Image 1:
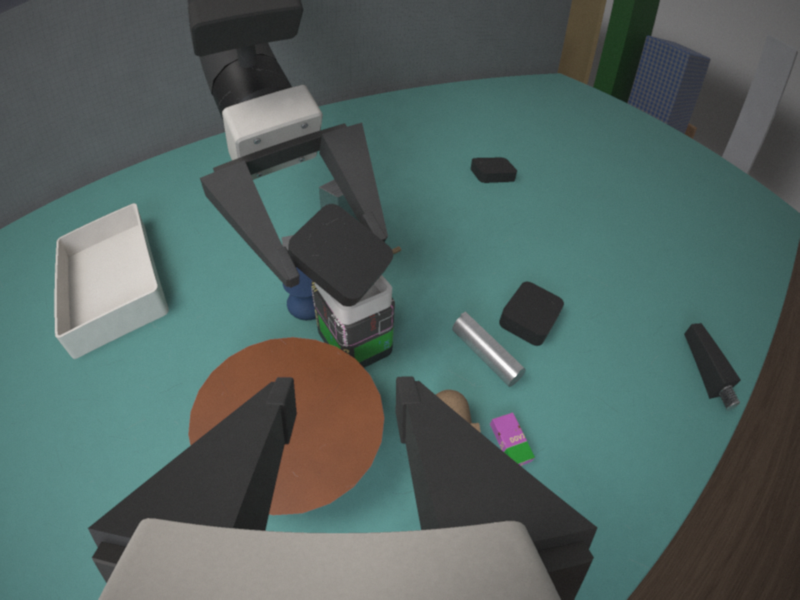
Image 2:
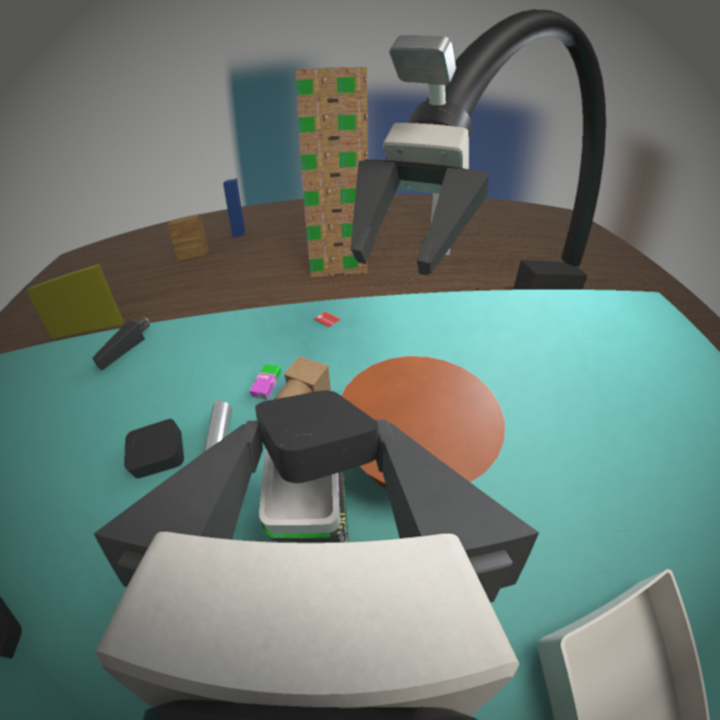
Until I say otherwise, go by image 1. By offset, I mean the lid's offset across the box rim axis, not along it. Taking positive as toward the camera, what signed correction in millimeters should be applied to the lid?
-9.7 mm
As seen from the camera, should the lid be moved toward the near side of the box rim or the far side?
far
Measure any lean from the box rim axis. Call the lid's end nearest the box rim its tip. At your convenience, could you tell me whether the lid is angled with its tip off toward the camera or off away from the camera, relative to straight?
Away
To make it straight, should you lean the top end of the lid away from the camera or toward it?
away
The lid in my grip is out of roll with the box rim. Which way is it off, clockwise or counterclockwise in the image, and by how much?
Counterclockwise, by 25°.
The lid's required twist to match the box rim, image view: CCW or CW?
CW
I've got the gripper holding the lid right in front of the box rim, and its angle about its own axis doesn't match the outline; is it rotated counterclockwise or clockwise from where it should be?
It's rotated 25° counterclockwise from where it should be.
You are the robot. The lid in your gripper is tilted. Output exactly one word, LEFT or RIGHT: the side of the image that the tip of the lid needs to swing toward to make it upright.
RIGHT
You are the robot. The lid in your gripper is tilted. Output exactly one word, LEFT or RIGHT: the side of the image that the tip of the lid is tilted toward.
LEFT
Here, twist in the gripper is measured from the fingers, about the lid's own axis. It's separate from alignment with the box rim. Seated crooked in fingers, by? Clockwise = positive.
-23°
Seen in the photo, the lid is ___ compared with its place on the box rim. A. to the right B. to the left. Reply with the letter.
B
